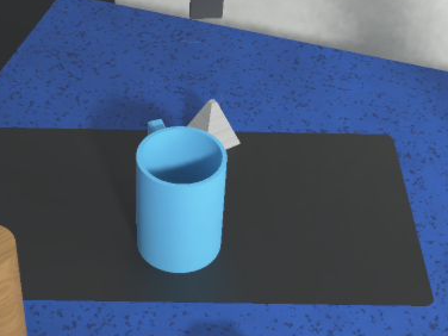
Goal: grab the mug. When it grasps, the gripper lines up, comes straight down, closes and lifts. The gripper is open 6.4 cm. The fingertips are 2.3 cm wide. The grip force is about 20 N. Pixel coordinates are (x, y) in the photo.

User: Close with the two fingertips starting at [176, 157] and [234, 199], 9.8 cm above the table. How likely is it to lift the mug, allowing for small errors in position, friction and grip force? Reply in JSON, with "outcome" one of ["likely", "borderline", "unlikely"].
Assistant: {"outcome": "borderline"}
